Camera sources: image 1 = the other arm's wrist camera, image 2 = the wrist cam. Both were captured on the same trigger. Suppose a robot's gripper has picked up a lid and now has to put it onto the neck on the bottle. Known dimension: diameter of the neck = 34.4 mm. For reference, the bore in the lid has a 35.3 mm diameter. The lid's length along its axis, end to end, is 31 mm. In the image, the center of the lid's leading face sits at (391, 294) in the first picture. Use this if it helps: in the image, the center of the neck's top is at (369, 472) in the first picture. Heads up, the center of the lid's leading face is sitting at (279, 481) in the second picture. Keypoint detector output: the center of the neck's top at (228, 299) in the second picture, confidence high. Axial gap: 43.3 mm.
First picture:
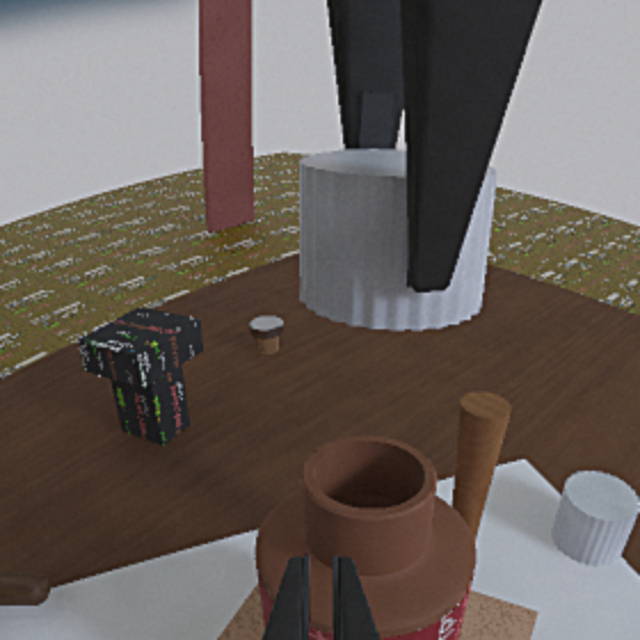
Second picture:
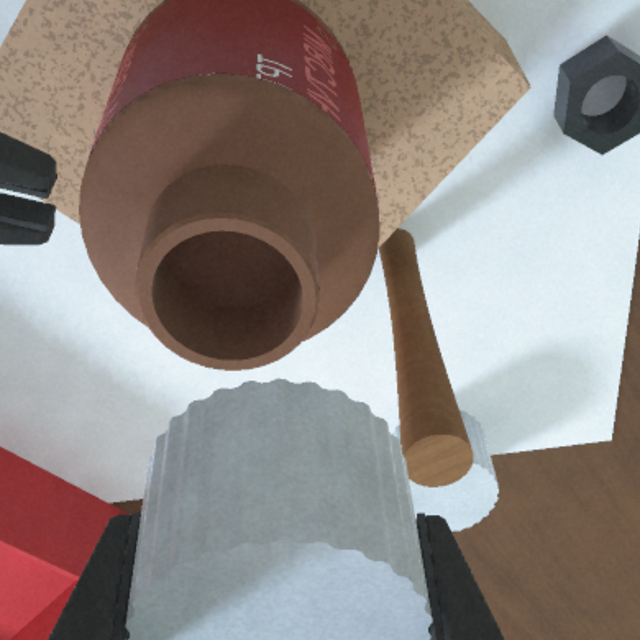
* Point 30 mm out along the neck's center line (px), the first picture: (374, 366)
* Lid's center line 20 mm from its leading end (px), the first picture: (395, 210)
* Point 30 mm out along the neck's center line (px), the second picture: (221, 400)
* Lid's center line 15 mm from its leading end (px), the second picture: (280, 552)
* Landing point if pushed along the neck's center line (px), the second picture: (278, 326)
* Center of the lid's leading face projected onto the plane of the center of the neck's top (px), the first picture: (381, 448)
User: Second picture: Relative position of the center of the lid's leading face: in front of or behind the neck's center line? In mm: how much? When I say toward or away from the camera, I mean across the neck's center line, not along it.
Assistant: 5 mm behind
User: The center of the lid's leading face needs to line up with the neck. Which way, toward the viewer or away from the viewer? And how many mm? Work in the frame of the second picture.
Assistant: 5 mm toward
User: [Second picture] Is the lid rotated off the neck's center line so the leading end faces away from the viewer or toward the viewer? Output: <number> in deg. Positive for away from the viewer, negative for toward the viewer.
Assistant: 0.4
